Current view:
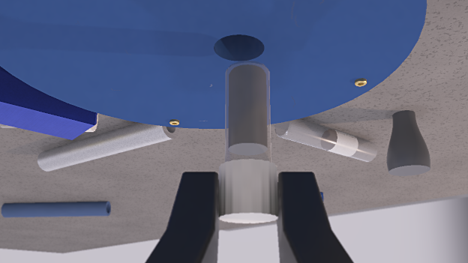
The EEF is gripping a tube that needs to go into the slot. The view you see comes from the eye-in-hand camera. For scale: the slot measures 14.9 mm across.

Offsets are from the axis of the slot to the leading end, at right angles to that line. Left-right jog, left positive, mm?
2 mm
